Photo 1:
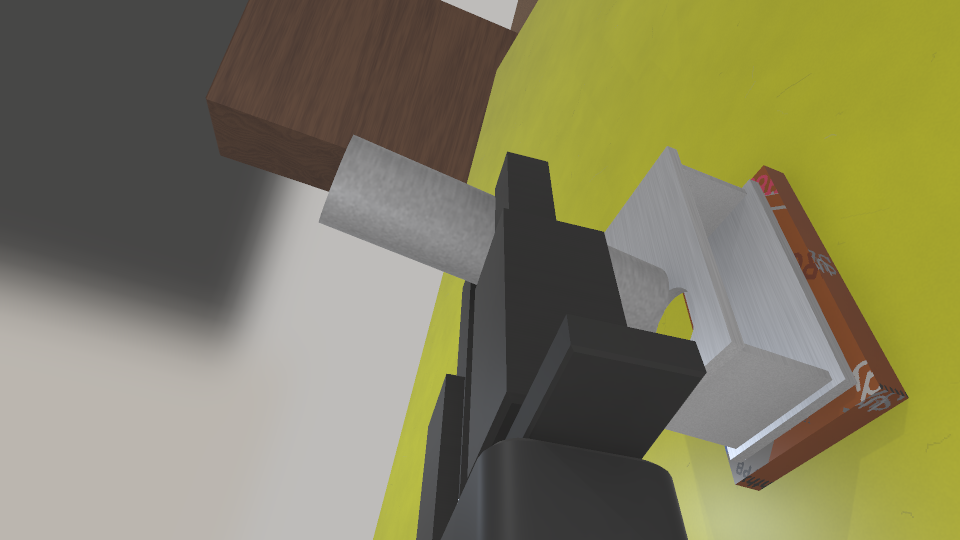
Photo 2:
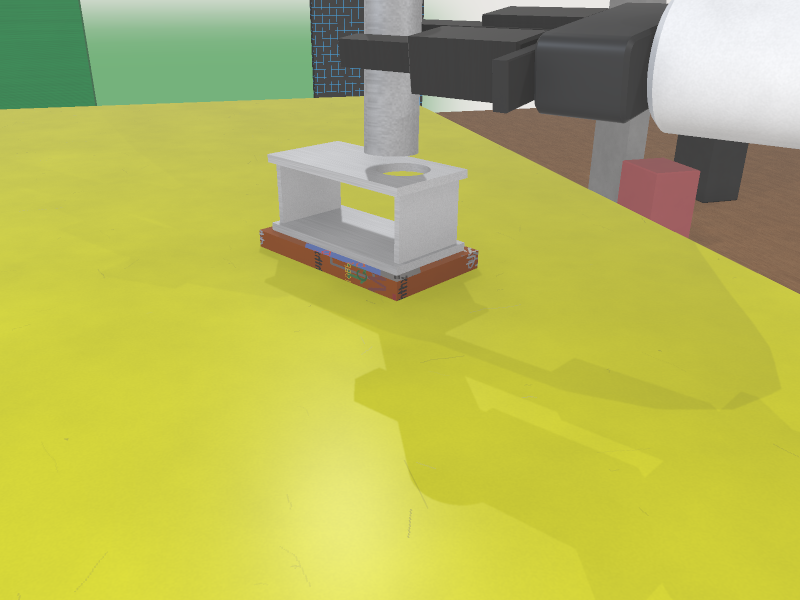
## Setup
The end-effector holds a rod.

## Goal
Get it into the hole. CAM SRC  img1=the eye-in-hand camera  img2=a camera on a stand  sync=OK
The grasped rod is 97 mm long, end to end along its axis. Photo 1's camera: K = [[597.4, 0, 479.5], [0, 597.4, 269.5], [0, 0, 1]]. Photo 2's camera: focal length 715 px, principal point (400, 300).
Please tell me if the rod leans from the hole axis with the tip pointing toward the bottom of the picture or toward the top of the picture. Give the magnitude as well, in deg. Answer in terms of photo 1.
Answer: 4° down
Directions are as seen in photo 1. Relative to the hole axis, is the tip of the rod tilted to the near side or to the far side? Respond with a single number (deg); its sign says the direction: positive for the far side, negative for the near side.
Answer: 1
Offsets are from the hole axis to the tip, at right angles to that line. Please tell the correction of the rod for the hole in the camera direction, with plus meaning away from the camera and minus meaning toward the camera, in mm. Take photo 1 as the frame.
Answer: -6 mm
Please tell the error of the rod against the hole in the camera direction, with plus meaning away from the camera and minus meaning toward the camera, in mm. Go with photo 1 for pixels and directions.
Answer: +6 mm
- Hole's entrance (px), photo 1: (667, 328)
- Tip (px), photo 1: (642, 305)
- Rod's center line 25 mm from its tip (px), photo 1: (571, 276)
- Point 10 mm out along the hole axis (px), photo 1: (638, 318)
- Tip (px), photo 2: (391, 152)
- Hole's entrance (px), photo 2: (403, 169)
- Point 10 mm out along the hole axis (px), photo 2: (403, 147)
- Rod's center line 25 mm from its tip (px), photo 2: (391, 96)
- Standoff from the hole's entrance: 0.007 m
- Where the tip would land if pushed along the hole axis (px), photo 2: (391, 166)
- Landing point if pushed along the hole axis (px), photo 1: (662, 312)
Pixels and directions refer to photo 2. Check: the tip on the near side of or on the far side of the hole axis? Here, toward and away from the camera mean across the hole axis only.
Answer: Far side
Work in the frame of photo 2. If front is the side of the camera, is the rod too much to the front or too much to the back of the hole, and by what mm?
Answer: Too much to the back, 4 mm.
